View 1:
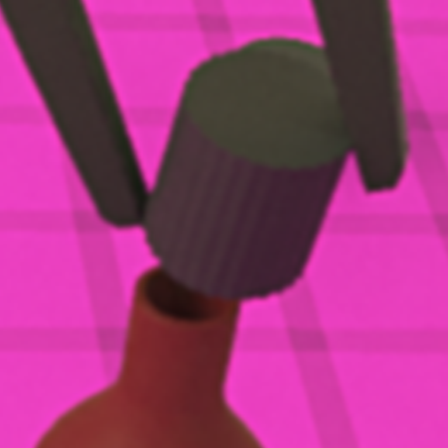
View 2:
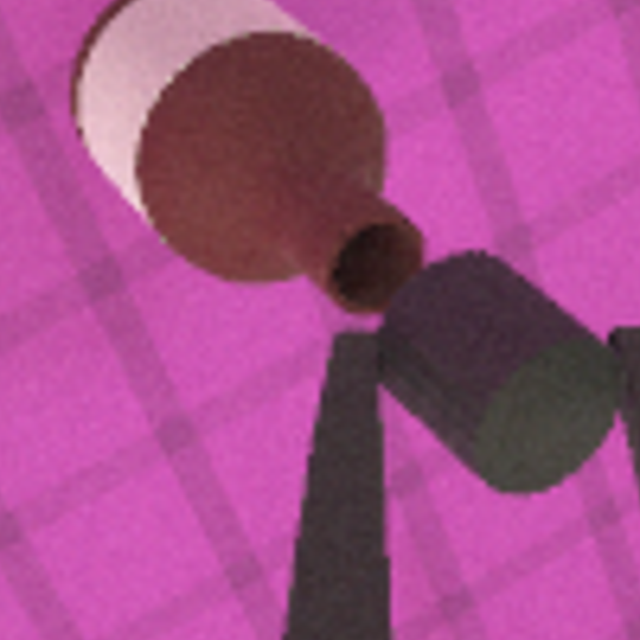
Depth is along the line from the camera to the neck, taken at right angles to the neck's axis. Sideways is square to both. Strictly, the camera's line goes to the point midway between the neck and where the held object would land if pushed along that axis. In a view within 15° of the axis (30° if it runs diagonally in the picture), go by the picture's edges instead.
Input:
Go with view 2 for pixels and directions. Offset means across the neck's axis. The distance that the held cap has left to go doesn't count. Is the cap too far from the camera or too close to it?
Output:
Too far from the camera, by 4.2 mm.
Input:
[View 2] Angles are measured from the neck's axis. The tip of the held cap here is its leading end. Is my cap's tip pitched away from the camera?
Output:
No.
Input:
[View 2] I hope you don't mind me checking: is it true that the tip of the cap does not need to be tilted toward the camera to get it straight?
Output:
Yes
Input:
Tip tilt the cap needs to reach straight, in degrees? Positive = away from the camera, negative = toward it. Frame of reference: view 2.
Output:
+8°
